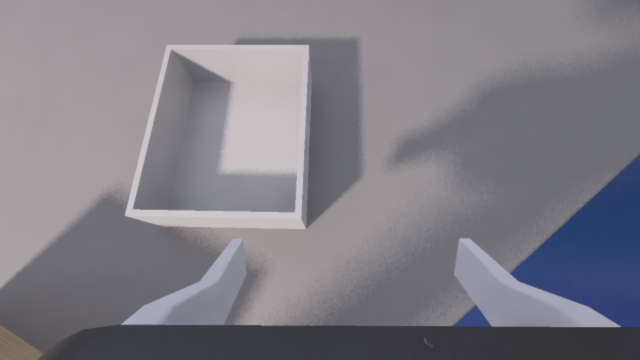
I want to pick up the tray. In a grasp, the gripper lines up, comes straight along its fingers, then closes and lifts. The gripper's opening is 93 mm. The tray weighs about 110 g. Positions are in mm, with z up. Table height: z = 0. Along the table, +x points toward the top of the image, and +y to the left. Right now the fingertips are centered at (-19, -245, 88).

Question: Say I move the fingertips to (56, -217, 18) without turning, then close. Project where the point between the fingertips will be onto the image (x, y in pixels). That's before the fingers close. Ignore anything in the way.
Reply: (302, 160)

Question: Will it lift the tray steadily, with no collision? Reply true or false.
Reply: true

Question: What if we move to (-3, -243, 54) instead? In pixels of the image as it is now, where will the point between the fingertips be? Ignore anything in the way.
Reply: (339, 230)

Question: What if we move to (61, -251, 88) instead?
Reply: (355, 101)

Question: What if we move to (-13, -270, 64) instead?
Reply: (392, 248)

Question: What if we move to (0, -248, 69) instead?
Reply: (351, 220)

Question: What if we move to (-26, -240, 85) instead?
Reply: (336, 272)

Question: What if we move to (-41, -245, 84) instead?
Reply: (348, 309)

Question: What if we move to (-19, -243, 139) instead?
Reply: (354, 247)

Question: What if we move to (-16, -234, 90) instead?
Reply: (323, 249)
